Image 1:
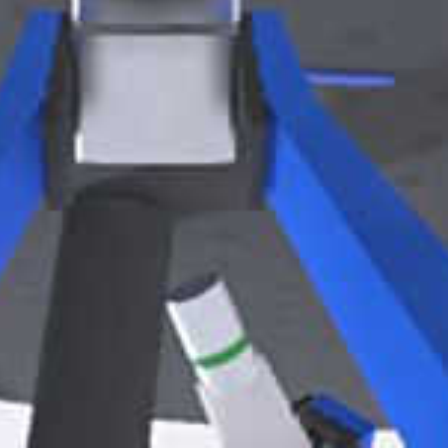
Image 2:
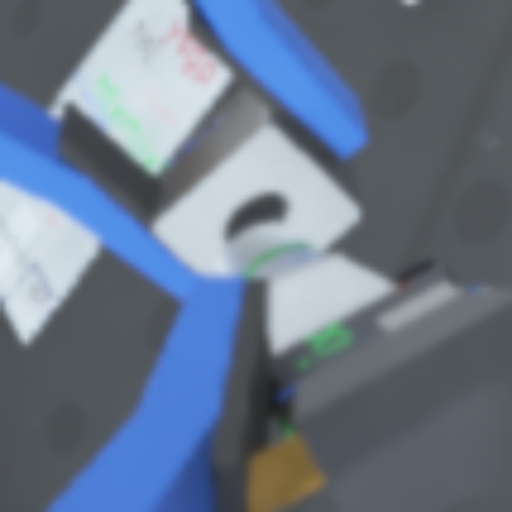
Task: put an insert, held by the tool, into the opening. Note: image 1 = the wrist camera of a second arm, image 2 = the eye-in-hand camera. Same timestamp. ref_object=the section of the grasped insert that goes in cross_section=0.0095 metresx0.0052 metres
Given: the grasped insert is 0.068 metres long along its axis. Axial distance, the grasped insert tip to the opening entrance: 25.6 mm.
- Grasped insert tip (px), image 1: (192, 288)
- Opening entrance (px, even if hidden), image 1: (155, 131)
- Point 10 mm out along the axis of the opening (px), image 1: (155, 188)
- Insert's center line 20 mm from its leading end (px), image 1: (231, 373)
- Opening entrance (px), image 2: (256, 221)
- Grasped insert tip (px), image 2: (255, 249)
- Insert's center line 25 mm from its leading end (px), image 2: (308, 298)
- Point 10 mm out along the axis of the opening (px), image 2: (254, 253)
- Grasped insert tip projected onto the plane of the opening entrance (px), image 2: (260, 168)
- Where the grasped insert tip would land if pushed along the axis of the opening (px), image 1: (195, 149)

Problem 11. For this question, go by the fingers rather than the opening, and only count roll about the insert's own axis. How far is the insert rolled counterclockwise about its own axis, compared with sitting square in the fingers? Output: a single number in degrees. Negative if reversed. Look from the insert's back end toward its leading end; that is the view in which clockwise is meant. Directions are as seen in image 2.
26

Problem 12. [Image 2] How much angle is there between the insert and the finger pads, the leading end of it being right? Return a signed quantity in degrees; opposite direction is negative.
-18

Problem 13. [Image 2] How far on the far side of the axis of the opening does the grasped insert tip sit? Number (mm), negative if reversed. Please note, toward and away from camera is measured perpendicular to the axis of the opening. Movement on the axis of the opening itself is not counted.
-7.7

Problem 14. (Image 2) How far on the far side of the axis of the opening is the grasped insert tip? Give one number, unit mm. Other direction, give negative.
-7.7

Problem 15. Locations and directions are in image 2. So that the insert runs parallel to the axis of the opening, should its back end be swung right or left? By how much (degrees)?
13° left

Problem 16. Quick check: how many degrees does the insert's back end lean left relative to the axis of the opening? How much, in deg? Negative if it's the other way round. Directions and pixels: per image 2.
-13

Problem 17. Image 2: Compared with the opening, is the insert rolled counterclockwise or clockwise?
Clockwise

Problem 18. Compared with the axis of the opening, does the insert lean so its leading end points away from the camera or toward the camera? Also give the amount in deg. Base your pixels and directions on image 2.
14° away

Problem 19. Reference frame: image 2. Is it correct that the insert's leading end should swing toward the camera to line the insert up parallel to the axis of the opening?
Yes
